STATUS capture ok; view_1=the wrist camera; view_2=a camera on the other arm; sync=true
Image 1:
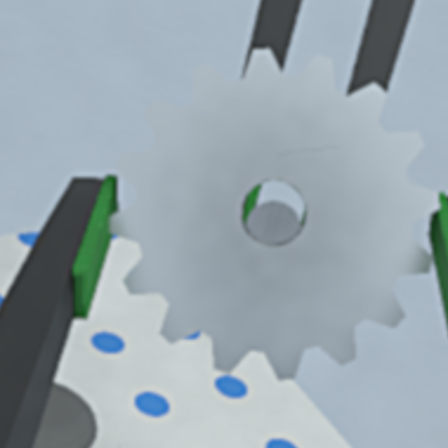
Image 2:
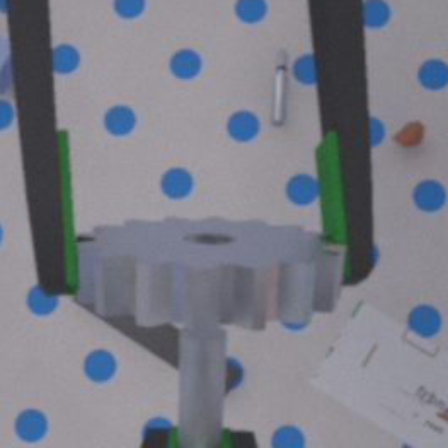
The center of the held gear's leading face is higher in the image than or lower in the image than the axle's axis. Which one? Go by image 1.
Higher
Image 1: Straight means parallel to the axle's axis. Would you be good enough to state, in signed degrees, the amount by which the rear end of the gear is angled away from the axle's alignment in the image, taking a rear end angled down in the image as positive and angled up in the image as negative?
+3°
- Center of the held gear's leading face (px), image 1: (273, 212)
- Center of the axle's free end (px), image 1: (273, 228)
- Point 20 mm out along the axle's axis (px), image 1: (273, 224)
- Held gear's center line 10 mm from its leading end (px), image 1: (273, 212)
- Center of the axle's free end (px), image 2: (203, 332)
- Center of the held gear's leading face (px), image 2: (208, 292)
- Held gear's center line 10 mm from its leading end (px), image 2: (209, 240)
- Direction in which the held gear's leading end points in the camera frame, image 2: [-0.02, 0.93, 0.37]
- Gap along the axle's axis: 8.9 mm
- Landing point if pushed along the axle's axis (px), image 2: (206, 336)
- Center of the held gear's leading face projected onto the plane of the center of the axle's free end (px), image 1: (273, 214)
